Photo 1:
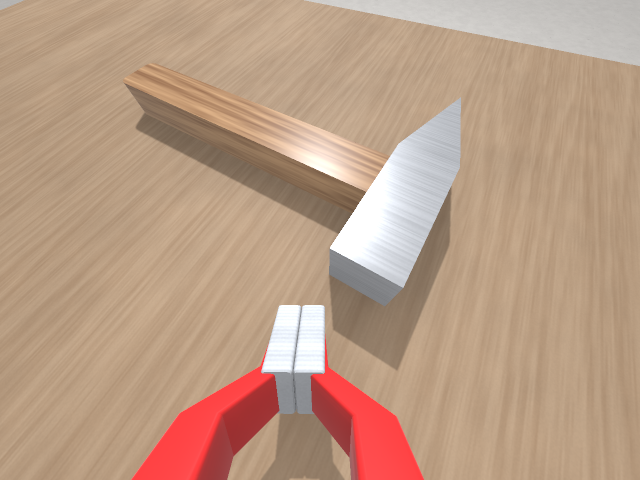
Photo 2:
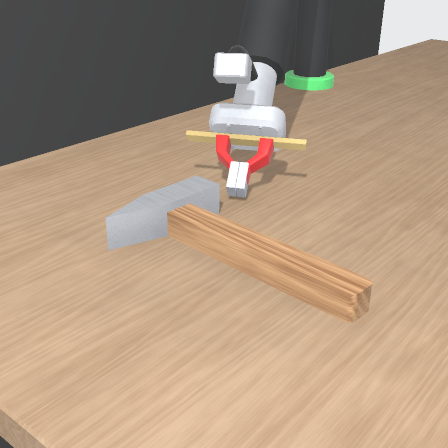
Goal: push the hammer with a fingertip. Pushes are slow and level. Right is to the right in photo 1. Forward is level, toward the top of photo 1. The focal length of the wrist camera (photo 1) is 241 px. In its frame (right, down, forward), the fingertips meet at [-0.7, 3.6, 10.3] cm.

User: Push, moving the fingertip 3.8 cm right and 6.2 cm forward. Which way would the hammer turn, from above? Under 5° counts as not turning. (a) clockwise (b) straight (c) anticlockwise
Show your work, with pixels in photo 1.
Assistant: The push goes from [302, 323] to [375, 204].
In photo 1, it goes mostly up.
The center of mass is at [384, 193].
The push's line passes through the center of mass.
Pushing up, through the center of mass, slides it with almost no turn.
Answer: b

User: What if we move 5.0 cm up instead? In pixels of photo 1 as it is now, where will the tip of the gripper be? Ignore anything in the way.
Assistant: [284, 292]

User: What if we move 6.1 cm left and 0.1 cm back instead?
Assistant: [161, 325]
